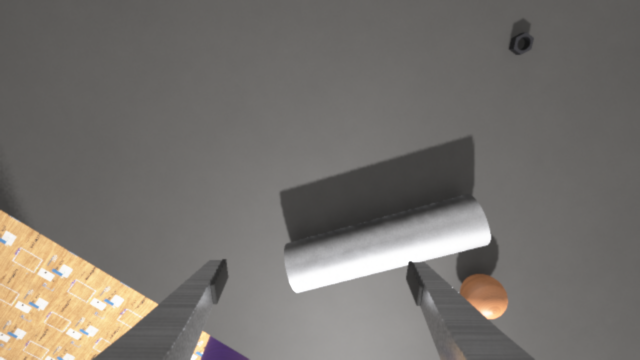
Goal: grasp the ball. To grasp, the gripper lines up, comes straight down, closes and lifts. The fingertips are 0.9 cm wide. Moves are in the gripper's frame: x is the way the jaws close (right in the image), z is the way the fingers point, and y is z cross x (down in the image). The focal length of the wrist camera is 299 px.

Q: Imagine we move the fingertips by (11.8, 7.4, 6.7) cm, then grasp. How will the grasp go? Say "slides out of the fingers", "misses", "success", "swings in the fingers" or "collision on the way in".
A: success

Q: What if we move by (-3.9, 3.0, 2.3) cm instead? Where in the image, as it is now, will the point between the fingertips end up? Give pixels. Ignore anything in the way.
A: (241, 287)

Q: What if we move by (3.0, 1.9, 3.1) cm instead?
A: (374, 260)

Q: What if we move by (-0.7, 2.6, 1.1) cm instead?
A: (301, 299)

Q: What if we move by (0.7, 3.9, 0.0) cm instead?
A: (331, 339)

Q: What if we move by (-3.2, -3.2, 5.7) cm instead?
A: (260, 150)

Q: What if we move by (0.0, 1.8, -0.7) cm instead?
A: (316, 317)

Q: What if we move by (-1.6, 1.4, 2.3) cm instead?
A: (283, 262)
